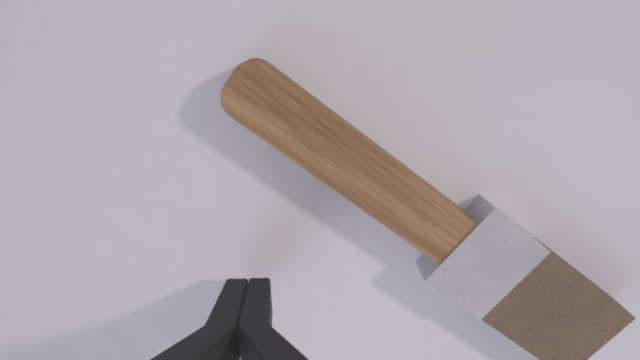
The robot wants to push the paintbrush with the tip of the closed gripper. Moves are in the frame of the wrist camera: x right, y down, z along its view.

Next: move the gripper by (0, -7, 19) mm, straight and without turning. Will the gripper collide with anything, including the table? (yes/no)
yes

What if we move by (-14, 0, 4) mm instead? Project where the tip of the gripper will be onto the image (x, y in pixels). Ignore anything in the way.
(213, 292)

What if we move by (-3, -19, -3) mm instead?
(240, 241)
